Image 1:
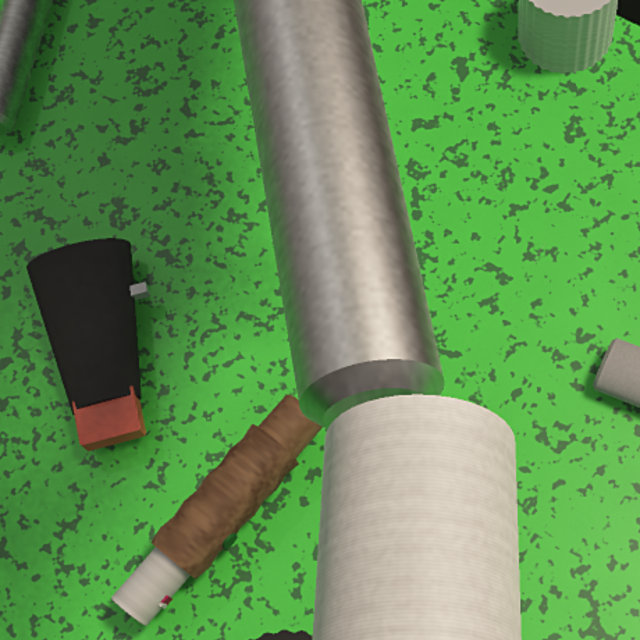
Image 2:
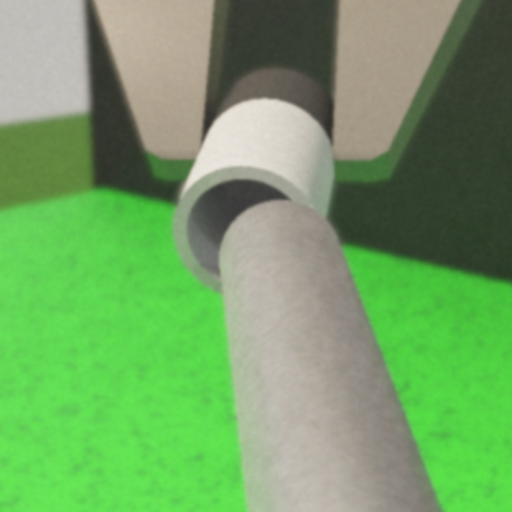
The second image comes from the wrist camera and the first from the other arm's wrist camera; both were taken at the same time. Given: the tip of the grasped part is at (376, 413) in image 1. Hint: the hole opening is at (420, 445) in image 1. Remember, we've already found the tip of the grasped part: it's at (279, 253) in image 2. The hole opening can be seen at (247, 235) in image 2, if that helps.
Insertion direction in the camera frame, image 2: [0.03, -0.54, 0.84]
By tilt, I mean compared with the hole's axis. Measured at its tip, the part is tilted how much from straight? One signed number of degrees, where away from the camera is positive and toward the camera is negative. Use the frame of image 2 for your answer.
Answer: +9.5°
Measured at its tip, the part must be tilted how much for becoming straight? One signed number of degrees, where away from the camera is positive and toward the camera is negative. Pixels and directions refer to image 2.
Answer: -9.5°
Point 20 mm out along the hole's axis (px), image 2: (223, 312)
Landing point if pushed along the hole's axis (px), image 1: (374, 448)
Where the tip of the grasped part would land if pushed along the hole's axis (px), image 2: (283, 239)
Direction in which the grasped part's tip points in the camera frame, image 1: [0.19, 0.92, -0.34]
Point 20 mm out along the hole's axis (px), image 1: (422, 280)
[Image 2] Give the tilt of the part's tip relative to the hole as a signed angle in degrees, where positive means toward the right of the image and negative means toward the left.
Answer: -8.7°
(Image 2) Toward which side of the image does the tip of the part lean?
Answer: Left
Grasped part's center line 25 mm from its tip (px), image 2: (299, 333)
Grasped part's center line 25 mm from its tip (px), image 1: (336, 205)
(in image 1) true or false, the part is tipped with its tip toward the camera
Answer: false
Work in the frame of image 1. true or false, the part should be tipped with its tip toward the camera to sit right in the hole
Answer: true
